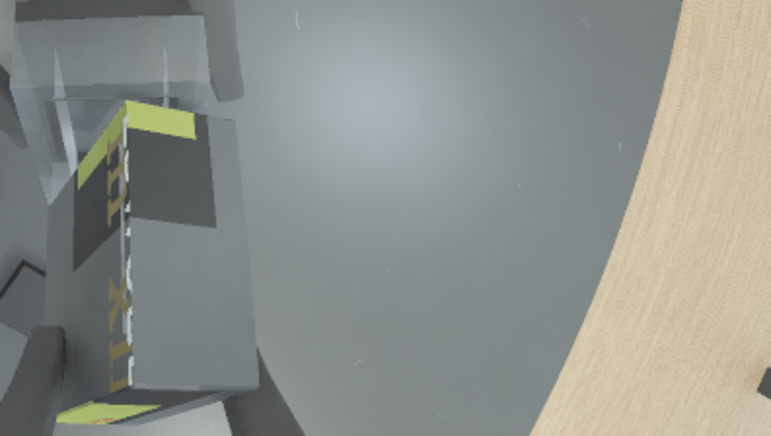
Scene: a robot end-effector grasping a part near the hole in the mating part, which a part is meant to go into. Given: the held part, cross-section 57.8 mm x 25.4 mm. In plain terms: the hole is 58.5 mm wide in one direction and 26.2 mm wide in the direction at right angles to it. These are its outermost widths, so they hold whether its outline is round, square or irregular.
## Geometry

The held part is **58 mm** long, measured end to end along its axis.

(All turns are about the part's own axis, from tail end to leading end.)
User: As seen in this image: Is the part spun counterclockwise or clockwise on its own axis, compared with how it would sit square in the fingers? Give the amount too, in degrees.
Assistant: 23 deg clockwise
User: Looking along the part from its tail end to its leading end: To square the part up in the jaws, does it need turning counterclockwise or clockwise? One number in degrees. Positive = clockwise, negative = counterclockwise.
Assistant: -23
